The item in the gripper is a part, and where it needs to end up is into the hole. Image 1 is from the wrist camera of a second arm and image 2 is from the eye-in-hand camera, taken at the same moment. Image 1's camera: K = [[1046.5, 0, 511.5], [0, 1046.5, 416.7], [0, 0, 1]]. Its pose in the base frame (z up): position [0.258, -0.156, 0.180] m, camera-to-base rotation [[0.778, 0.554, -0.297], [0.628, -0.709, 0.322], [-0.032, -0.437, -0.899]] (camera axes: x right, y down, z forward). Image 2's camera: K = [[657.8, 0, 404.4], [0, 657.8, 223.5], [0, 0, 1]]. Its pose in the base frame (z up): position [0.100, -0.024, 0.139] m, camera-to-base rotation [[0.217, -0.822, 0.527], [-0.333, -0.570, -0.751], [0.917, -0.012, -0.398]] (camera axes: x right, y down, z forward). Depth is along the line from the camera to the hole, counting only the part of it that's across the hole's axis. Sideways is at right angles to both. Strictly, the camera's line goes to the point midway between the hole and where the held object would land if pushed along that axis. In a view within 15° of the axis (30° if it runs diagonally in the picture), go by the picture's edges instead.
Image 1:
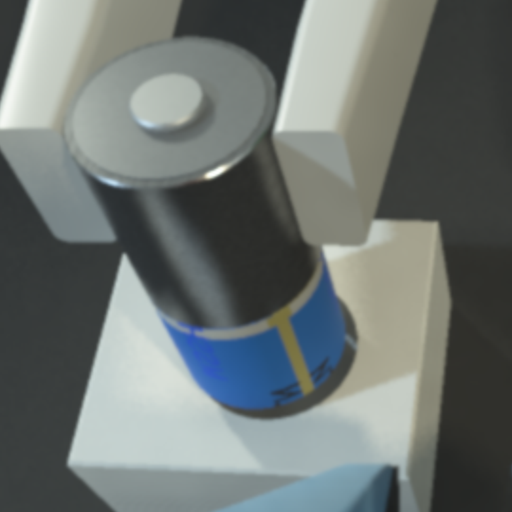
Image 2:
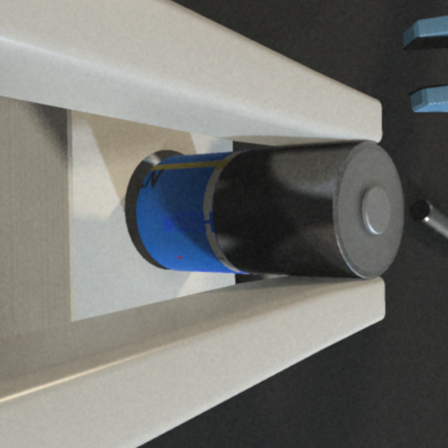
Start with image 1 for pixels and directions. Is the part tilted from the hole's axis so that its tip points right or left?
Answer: left
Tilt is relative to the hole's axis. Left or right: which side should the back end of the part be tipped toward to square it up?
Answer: Left
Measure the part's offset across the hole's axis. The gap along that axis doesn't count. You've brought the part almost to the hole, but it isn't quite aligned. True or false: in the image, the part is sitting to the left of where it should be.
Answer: True
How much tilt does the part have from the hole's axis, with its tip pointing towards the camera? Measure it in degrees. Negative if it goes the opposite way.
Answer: 4.2
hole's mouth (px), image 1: (276, 346)
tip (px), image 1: (266, 341)
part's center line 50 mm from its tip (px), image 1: (169, 106)
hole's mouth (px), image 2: (171, 209)
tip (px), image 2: (182, 213)
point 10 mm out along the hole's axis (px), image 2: (207, 208)
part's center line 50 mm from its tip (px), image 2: (373, 210)
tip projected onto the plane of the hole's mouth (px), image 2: (174, 213)
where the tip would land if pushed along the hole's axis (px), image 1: (270, 349)
